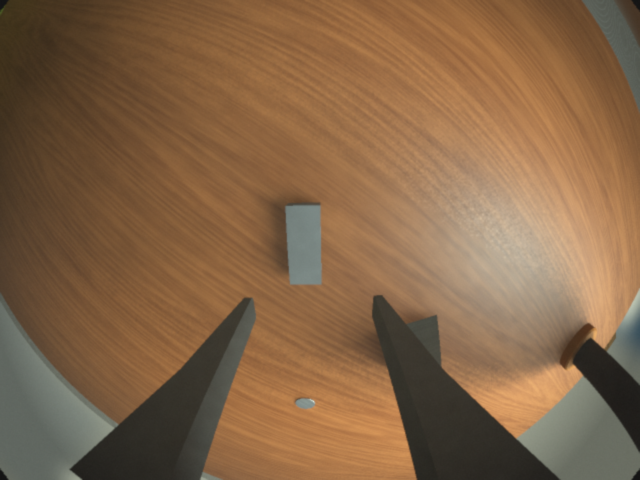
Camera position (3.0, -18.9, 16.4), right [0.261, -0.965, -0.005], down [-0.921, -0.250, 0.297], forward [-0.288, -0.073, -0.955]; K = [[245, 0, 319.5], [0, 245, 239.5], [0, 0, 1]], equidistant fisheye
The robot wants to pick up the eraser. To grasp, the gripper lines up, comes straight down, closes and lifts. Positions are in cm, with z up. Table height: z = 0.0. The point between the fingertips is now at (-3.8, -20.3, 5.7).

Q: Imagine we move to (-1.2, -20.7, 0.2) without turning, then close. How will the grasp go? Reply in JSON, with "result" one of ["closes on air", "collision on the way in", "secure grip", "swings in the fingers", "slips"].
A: {"result": "secure grip"}

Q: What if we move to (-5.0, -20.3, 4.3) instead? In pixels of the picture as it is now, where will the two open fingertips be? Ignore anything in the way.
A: (257, 309) and (361, 308)

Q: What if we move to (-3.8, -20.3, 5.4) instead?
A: (255, 304) and (371, 302)

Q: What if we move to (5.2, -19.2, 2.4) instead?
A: (281, 132) and (390, 131)
